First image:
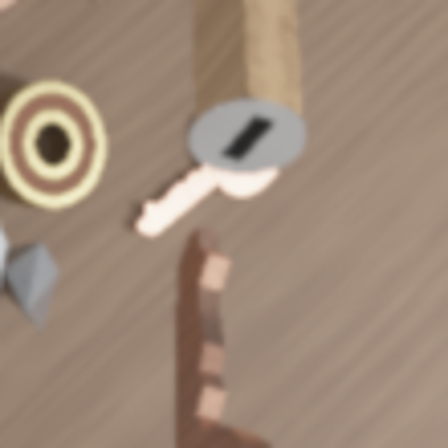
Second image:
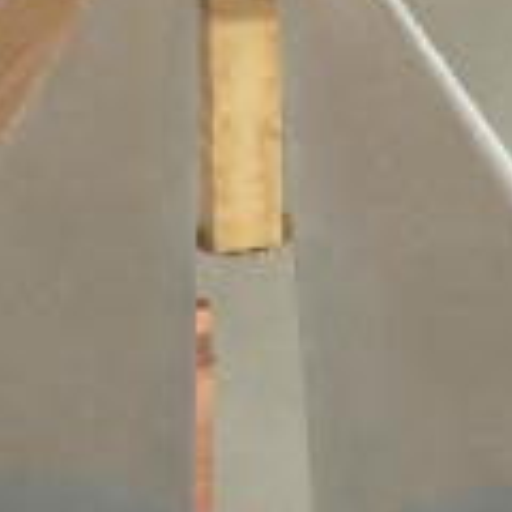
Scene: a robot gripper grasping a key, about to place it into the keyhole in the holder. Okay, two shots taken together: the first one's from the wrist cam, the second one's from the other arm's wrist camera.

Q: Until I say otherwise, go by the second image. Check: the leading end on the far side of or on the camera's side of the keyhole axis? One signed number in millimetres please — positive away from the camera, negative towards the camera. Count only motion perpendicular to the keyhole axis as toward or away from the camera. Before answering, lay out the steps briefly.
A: The second image: leading end at (196, 304), keyhole at (234, 227)
The first image: leading end at (203, 234), keyhole at (247, 138)
Let g be the gap along the axis, d the offset away from the second image's camera, and s the offset to the right in the second image
s ≈ -4.5 mm
In the second image it looks 8.7 mm out along the axis: 0.91 g - 0.41 d - 0.01 s = 8.7
In the first image it looks 11.0 mm out along the axis: 0.78 g + 0.59 d + 0.2 s = 11.0
Solving: g = 11.7 mm, d = 4.8 mm
So: +4.8
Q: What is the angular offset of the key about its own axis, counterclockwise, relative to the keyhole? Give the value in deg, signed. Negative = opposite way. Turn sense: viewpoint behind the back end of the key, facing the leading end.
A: -1
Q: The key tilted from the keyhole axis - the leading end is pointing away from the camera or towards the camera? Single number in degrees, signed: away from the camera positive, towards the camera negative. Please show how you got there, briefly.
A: Leading end at (196, 304)
20 mm back along its center line: (196, 460)
If it were straight, that would be at (200, 460)
The difference has a component of 0.3 px away from the camera
At about 4.67 px/mm, that's 0.3 / 4.67 = 0.1 mm
Its back end leans asin(0.1 / 20) = 0° that way
So: 0
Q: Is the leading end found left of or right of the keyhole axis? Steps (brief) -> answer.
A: Leading end at (196, 304), keyhole at (234, 227)
Gap along the axis ≈ 11.6 mm
Pushed straight in, it lands at (194, 210)
Its miss has a component of 39.8 px left
Scale that way ≈ 8.9 px/mm
Offset = 39.8 / 8.9 = 4.5 mm
So: left
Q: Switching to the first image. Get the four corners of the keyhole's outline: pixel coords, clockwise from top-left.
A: (255, 113), (276, 121), (240, 162), (219, 155)
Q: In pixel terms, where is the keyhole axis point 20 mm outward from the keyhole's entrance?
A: (252, 275)
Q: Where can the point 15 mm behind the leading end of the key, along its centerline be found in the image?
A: (202, 339)
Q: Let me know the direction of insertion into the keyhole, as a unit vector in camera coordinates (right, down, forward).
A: [0.02, -0.90, 0.43]
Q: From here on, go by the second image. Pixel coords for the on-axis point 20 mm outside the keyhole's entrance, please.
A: (237, 391)
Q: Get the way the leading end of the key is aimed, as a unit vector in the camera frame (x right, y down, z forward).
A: [-0.01, -0.98, -0.22]
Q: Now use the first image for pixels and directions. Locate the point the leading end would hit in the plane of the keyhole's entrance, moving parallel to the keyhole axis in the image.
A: (201, 157)
